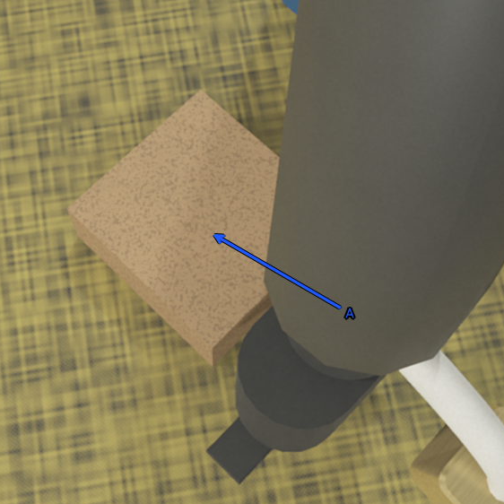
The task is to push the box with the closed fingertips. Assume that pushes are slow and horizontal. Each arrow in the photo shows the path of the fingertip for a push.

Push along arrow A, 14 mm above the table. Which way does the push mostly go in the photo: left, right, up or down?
left

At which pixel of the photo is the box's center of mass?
[206, 226]

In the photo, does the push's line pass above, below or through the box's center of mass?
Through it

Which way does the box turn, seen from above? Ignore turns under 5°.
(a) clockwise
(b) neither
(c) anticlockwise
b
